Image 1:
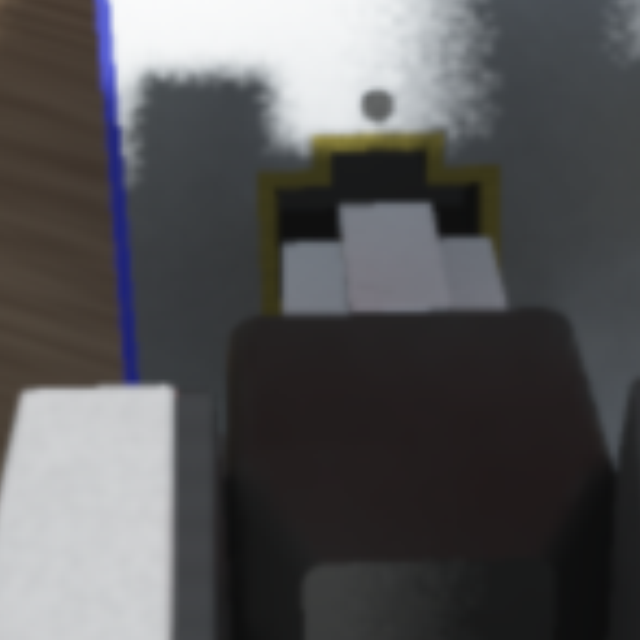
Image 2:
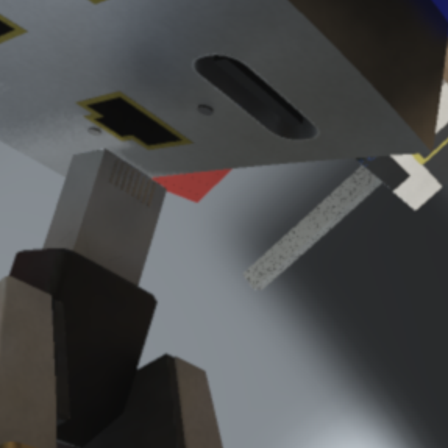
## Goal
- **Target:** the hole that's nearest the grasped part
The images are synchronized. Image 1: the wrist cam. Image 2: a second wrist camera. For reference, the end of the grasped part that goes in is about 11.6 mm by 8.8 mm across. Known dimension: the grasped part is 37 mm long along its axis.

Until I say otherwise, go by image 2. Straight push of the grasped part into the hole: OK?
Yes. It's lined up and straight, so guide it straight in.
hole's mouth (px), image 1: (379, 240)
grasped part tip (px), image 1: (386, 292)
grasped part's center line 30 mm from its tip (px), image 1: (420, 554)
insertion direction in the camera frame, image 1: [0.04, -0.54, 0.84]
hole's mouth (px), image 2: (135, 122)
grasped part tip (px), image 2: (120, 170)
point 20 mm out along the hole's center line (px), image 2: (94, 256)
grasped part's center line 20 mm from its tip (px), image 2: (77, 309)
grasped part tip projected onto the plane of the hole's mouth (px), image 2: (135, 121)
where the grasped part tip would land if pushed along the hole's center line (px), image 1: (380, 243)
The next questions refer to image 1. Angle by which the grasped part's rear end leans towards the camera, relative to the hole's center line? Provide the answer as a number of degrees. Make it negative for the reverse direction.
0
